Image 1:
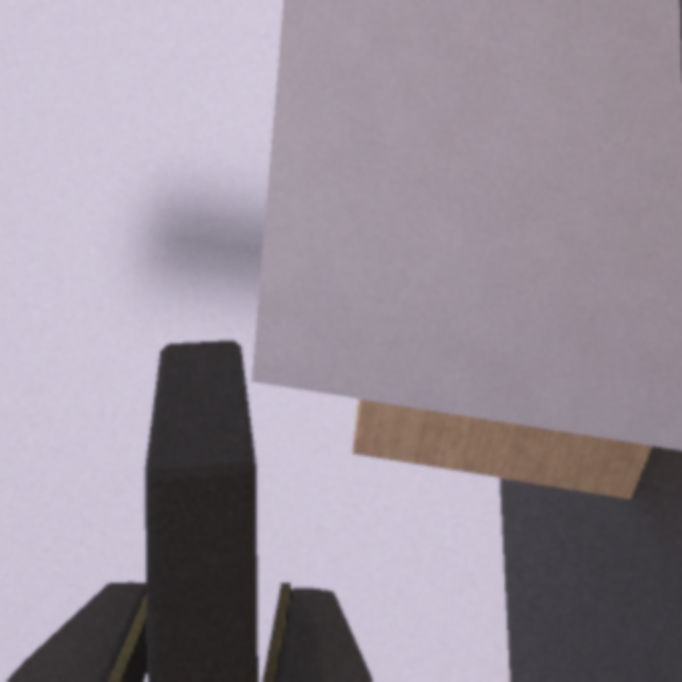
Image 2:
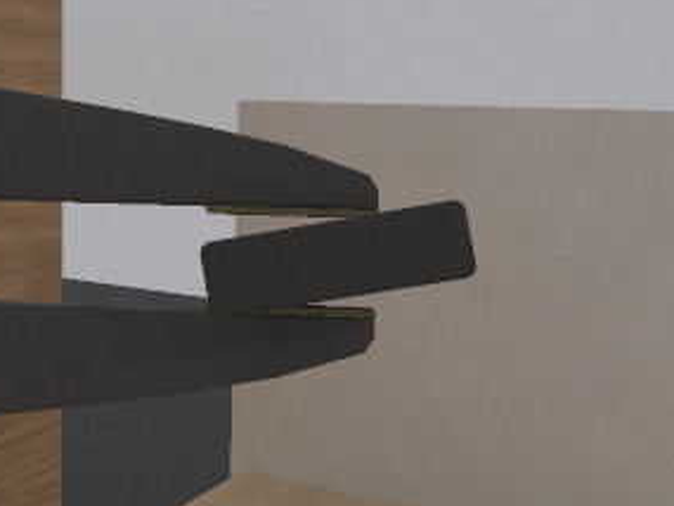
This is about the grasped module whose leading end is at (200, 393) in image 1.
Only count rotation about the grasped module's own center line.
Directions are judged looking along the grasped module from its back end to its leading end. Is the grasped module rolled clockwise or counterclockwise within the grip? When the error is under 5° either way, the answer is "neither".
clockwise

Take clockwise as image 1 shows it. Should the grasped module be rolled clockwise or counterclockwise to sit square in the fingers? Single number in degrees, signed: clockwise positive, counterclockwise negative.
11
